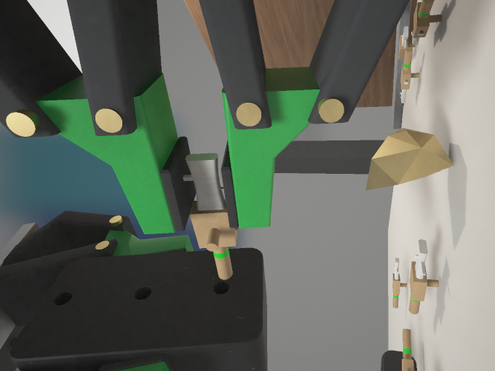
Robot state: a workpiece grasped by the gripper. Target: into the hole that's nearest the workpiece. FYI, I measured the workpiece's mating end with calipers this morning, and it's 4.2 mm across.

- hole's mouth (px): (221, 287)
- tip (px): (225, 274)
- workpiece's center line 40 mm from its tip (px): (203, 163)
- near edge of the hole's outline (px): (222, 293)
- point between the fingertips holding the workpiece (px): (212, 207)
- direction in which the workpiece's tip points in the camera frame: [0.01, 0.80, 0.60]
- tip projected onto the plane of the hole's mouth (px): (226, 281)
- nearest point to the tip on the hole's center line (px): (220, 280)

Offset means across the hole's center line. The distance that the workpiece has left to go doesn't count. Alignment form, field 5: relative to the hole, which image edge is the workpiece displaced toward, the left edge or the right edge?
Right edge

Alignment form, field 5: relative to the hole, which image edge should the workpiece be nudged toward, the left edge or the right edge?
Left edge

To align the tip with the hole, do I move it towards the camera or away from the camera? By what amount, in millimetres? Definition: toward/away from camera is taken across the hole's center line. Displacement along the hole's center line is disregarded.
towards, 1.9 mm

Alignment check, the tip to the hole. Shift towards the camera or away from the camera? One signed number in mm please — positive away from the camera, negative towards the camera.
-1.9

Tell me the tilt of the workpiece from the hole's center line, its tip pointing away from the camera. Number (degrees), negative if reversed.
4.8

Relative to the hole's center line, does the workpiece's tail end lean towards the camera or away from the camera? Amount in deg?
towards, 4.8 degrees
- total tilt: 4.9 degrees
